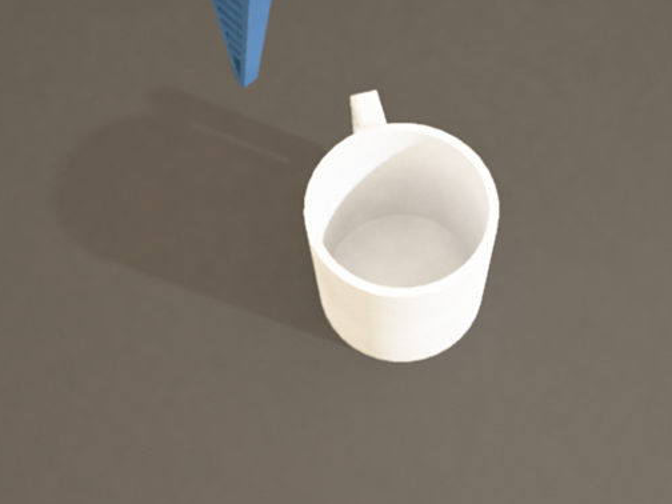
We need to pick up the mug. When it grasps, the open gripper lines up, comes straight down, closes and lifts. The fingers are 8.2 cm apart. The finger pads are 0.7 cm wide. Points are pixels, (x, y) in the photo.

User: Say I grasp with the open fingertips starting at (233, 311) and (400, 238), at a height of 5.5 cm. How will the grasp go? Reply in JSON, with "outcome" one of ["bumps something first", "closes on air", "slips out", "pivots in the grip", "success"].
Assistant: {"outcome": "success"}
